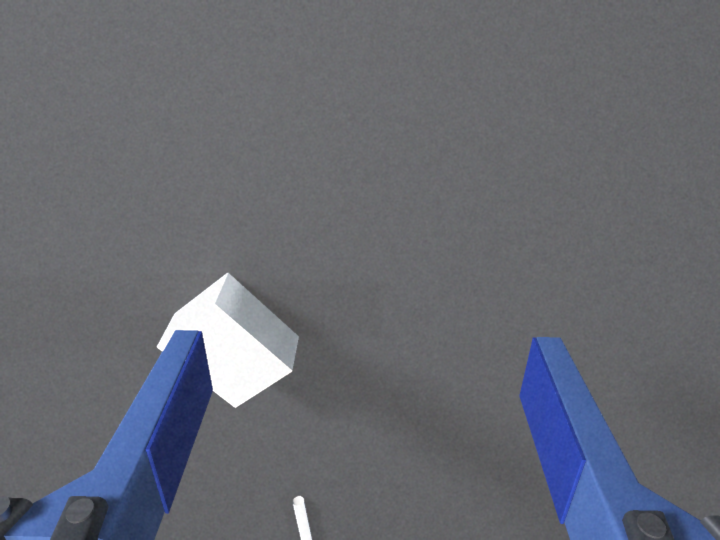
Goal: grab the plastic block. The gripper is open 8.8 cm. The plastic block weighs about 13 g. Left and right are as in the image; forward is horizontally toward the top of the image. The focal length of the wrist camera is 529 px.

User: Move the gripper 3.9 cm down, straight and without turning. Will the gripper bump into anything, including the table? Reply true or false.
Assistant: true

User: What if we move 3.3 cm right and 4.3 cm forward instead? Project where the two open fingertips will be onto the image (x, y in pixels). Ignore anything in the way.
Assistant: [321, 222] and [700, 229]

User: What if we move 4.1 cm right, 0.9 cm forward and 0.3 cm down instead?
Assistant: [357, 328] and [682, 335]

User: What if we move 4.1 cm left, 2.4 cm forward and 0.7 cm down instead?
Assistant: [47, 274] and [377, 280]

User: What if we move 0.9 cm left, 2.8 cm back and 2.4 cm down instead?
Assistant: [212, 375] and [468, 380]
